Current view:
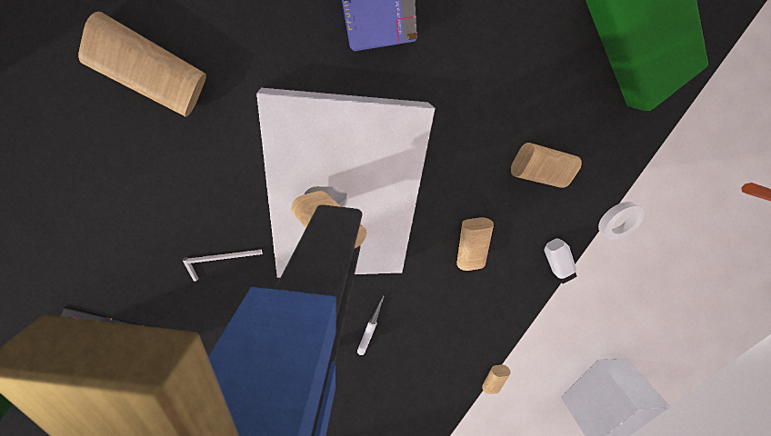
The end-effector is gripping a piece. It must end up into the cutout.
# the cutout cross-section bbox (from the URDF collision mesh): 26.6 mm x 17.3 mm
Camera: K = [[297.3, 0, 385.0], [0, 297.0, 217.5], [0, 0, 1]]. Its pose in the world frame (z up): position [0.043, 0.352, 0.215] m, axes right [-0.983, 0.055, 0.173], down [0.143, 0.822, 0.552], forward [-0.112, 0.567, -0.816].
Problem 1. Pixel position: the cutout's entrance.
(326, 199)
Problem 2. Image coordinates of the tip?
(310, 203)
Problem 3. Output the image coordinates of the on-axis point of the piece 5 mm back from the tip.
(314, 207)
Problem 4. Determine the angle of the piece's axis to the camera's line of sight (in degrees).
39
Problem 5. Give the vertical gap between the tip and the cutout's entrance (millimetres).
5.7
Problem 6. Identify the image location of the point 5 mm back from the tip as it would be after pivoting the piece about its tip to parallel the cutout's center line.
(310, 208)
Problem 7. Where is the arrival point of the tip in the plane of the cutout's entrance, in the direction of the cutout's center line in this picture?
(310, 198)
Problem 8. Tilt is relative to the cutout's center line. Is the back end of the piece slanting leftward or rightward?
It slants rightward.
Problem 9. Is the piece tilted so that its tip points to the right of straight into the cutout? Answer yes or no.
no
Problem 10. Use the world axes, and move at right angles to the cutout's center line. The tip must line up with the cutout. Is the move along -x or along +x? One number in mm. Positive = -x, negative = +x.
8.8
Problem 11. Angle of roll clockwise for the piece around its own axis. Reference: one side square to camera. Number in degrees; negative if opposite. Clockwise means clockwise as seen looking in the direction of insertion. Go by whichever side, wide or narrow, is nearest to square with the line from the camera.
34
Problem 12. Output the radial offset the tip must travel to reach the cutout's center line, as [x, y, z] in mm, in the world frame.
[-8.8, 1.7, 0.0]
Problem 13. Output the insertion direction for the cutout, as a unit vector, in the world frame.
[0.00, 0.00, -1.00]
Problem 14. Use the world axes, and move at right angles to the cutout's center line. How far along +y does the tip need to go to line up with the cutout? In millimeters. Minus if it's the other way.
1.7
